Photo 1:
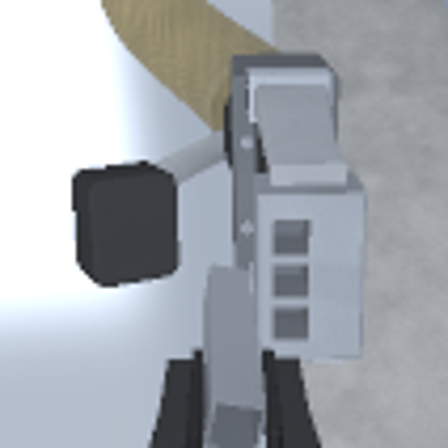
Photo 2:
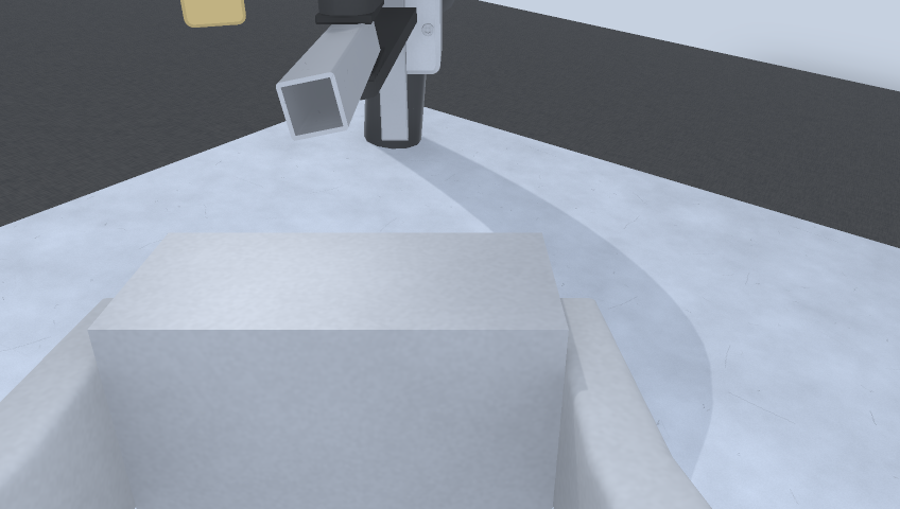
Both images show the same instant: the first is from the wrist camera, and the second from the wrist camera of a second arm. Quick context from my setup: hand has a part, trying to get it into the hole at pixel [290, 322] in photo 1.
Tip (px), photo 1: x=226, y=286
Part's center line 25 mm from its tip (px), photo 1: x=229, y=324
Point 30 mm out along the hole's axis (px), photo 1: x=298, y=369
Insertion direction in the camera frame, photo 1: [-0.01, -0.32, 0.95]
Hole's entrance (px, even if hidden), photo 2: x=449, y=288
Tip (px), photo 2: x=312, y=107
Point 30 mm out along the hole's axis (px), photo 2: x=449, y=205
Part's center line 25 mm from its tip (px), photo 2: x=332, y=75
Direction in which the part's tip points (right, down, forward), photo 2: [0.01, 0.44, -0.90]
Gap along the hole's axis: 30 mm
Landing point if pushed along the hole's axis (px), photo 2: x=272, y=167
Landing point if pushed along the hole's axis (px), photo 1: x=225, y=247

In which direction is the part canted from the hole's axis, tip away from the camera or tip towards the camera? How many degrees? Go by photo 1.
1° away

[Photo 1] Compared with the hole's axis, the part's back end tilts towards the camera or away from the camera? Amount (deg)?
1° towards

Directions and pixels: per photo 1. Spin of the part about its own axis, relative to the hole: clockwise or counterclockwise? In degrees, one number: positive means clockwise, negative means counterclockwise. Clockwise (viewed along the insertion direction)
11

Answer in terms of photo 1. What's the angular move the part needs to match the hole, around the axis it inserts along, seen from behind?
11 degrees counterclockwise

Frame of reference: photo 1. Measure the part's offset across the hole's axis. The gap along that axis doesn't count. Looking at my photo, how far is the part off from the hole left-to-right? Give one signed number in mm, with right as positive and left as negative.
-16 mm

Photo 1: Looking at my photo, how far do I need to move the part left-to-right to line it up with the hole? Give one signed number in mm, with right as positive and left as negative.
+16 mm

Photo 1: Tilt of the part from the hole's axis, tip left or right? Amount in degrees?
1° left

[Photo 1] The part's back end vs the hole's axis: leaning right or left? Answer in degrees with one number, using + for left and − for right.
-1

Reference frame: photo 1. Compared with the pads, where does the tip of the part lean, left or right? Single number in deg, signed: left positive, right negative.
1

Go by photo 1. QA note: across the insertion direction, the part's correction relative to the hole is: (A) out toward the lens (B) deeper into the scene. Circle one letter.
B

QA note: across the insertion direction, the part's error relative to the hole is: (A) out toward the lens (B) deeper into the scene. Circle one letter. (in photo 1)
A

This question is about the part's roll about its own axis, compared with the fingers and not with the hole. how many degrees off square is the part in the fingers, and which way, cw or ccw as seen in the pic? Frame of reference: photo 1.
11° cw

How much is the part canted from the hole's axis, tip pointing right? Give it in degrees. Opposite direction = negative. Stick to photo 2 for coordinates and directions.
1

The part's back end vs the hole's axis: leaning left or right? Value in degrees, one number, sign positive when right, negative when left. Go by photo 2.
-1
